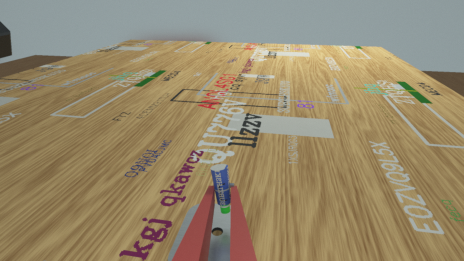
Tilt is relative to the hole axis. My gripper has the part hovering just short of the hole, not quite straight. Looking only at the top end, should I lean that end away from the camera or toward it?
Toward the camera.
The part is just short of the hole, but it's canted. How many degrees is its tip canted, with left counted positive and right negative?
-7°
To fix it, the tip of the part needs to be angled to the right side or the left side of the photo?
It needs to be angled to the left side.
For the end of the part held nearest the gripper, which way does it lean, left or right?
left
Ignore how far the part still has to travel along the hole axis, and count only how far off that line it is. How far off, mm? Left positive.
-4.8 mm
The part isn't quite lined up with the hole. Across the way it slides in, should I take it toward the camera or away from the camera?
toward
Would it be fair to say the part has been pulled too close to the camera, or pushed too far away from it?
pushed
